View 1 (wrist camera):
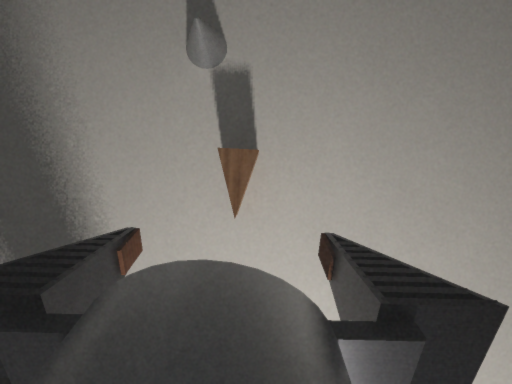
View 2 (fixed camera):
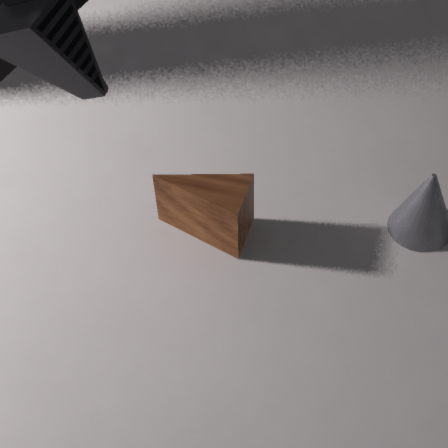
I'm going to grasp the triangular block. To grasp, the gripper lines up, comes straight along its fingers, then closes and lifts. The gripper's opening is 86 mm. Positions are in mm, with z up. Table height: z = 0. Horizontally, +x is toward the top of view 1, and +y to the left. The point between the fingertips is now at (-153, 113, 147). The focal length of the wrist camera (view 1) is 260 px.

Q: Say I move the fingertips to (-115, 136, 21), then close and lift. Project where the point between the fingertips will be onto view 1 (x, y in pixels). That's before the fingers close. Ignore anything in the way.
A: (217, 175)

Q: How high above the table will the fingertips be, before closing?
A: 21 mm

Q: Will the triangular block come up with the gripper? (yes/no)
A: yes

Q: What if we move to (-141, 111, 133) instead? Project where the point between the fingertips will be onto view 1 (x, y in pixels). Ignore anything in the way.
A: (236, 213)

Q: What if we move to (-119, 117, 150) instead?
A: (222, 170)

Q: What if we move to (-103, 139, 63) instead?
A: (207, 156)

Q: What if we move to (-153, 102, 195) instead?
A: (254, 273)

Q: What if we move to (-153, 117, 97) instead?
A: (231, 226)

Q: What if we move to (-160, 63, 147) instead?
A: (333, 253)

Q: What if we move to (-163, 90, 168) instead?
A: (281, 274)
